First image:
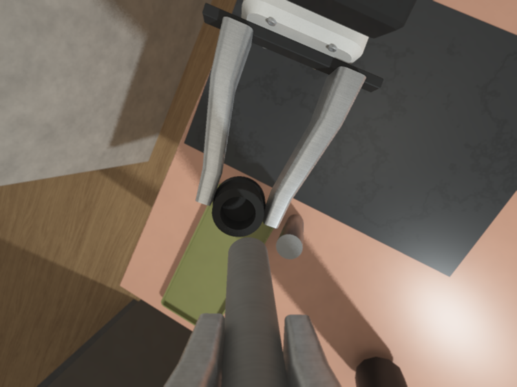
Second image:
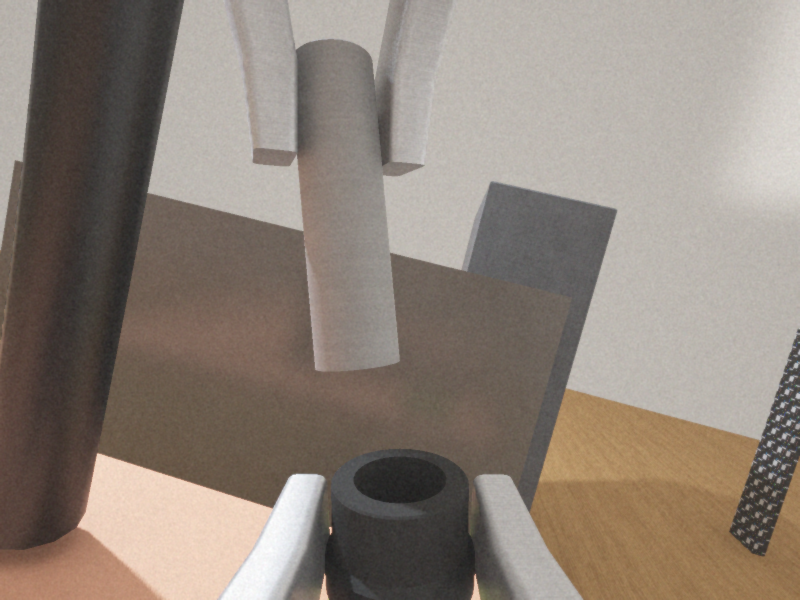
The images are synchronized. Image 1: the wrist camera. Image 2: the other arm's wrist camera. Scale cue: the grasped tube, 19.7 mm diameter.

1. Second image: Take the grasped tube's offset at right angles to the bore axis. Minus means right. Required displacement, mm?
-9.3 mm
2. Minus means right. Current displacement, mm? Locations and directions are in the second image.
9.3 mm
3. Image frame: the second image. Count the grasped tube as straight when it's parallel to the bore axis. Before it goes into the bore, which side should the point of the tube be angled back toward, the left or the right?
It should be angled back toward the left.
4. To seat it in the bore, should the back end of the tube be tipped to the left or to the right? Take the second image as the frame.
right
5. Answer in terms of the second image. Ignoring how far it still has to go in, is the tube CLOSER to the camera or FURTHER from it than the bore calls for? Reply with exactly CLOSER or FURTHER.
FURTHER
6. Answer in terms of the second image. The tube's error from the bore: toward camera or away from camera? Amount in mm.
Away from camera, 10.3 mm.
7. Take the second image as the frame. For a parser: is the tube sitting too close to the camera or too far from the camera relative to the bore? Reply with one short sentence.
It is too far from the camera.
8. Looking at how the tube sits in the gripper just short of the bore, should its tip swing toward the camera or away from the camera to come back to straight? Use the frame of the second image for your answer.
Its tip should swing 7° away from the camera.
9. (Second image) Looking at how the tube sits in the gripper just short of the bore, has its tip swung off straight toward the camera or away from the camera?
Its tip has swung 7° toward the camera.
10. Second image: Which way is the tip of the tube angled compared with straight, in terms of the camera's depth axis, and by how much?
Toward the camera, 7°
